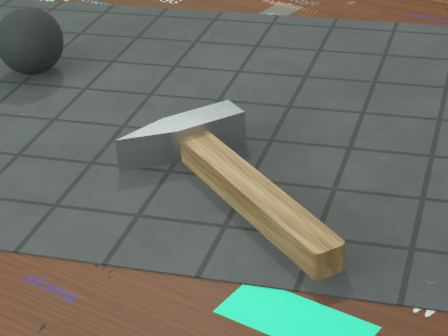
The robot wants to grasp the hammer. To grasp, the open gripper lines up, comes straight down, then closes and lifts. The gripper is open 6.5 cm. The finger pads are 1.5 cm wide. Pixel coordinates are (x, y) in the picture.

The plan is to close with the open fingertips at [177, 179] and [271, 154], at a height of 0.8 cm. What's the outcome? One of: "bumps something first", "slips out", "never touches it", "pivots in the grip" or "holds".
holds
